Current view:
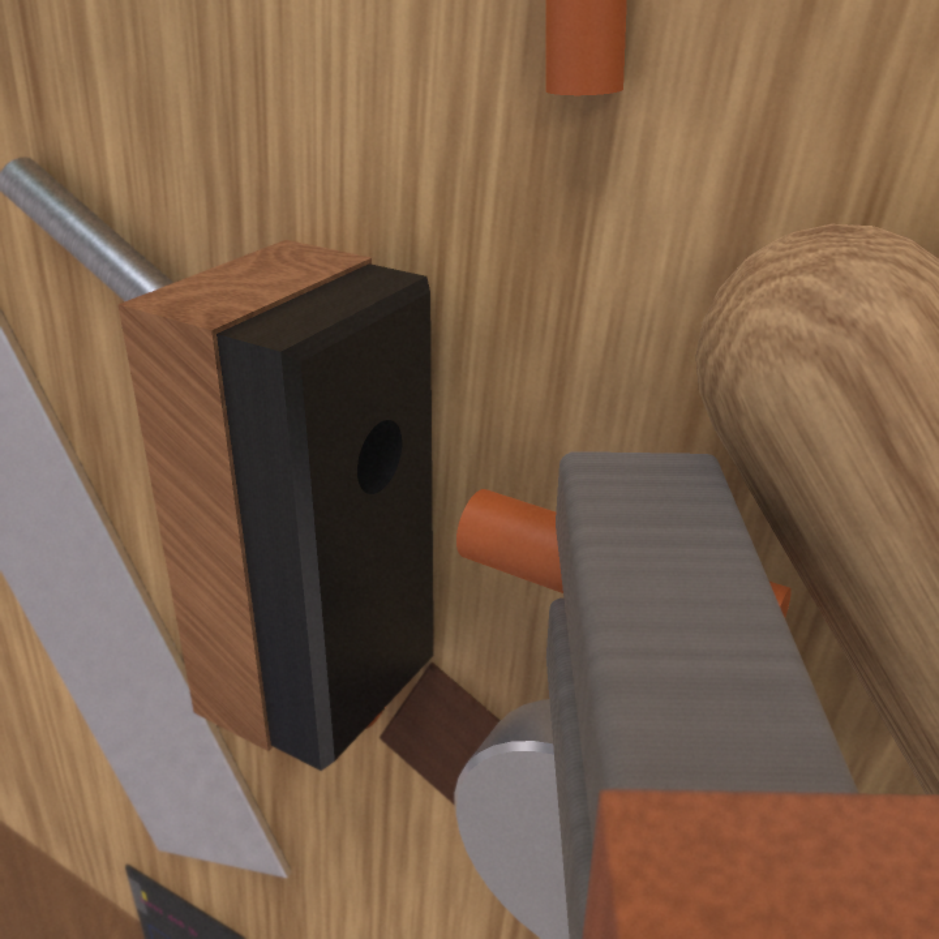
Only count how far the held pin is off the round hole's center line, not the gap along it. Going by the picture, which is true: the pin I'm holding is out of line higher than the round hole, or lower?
lower
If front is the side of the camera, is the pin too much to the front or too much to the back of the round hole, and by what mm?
Too much to the front, 10.0 mm.
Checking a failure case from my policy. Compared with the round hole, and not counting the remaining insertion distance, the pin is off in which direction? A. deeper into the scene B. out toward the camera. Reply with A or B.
B
